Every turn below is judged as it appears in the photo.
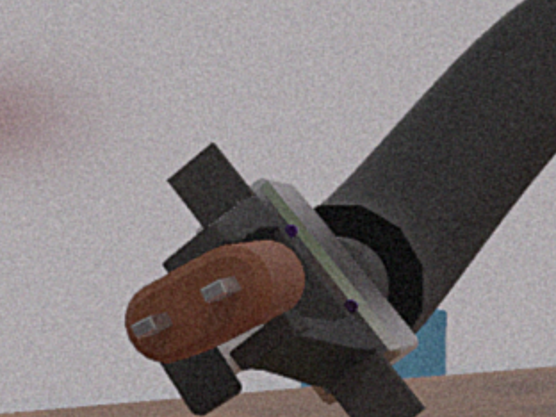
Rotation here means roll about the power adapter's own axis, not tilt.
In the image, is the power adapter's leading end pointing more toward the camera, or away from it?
toward
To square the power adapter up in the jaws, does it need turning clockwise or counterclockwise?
counterclockwise
